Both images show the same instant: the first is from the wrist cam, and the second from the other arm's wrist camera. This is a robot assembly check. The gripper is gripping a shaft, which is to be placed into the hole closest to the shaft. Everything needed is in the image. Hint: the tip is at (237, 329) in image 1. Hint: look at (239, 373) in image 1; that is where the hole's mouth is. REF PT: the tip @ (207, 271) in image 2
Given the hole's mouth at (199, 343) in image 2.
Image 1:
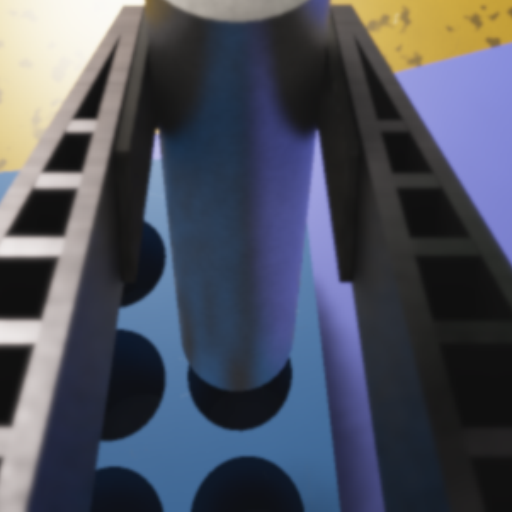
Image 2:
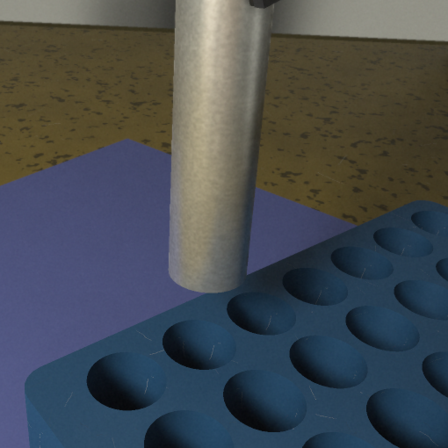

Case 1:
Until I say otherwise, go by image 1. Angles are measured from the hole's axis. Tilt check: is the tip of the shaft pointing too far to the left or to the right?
left
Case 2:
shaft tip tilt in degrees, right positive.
-3.6
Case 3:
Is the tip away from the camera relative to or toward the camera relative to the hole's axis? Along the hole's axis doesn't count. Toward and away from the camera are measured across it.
Toward
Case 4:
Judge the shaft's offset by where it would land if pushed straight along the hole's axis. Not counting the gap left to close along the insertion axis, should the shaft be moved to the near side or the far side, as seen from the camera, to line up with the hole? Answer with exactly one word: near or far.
far
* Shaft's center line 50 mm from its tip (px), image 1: (237, 194)
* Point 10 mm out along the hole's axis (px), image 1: (236, 354)
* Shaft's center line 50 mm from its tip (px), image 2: (219, 84)
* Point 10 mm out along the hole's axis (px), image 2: (202, 316)
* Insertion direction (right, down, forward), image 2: [-0.03, 0.85, 0.52]
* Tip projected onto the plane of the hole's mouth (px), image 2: (199, 340)
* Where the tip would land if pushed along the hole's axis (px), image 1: (245, 377)
